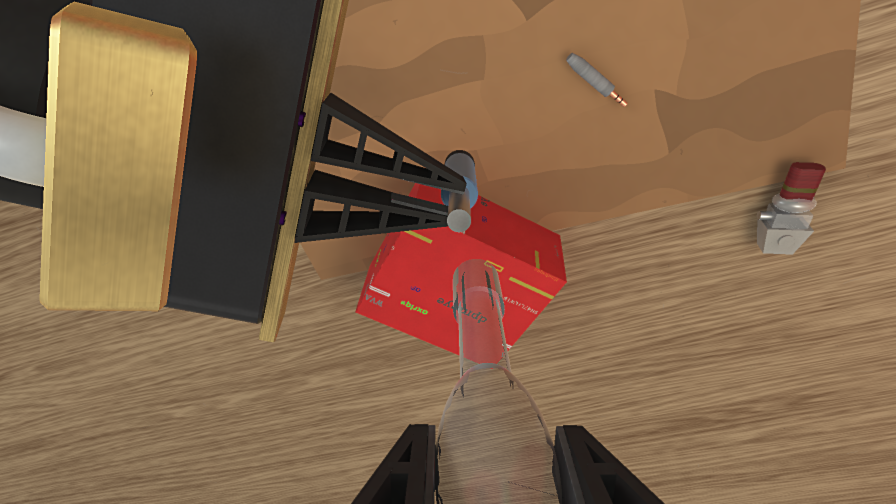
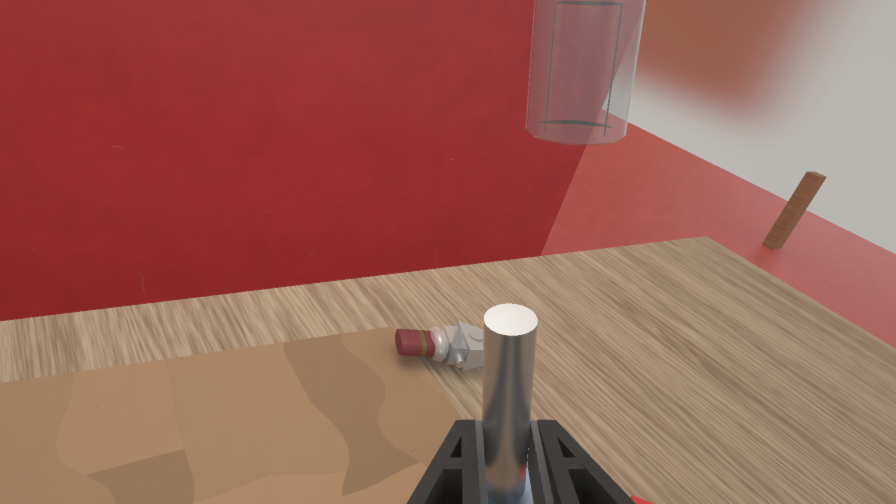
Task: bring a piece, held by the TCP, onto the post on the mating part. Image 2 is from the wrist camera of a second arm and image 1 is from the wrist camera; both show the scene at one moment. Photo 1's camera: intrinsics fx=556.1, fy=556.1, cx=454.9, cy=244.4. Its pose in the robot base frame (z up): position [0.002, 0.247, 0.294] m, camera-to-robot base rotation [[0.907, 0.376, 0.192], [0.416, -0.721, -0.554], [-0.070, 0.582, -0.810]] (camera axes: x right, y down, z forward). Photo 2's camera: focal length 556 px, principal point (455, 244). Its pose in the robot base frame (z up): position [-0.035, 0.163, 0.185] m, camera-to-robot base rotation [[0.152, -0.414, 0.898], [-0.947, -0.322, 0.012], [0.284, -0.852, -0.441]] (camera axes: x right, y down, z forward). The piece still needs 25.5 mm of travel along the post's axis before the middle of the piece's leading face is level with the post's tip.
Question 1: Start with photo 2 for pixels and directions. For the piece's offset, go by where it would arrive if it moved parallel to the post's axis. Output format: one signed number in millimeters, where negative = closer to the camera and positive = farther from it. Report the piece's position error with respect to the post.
8.8
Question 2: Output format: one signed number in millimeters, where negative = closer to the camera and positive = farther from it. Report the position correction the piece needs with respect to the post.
-8.8
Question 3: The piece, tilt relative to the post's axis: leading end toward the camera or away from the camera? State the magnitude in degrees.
Toward, 2°
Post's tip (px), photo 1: (459, 220)
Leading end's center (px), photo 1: (475, 279)
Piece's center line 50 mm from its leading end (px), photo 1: (486, 379)
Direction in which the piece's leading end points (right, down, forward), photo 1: [-0.01, -0.35, 0.94]
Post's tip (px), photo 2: (510, 318)
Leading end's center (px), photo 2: (574, 131)
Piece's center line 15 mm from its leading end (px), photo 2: (587, 11)
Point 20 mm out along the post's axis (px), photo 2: (516, 192)
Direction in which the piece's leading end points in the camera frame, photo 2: [-0.01, 0.89, 0.46]
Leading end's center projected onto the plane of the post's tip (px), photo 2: (559, 290)
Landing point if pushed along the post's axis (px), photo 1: (473, 250)
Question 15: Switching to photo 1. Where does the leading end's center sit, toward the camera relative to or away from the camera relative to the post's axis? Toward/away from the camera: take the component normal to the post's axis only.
Away
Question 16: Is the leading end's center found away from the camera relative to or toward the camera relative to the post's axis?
Away
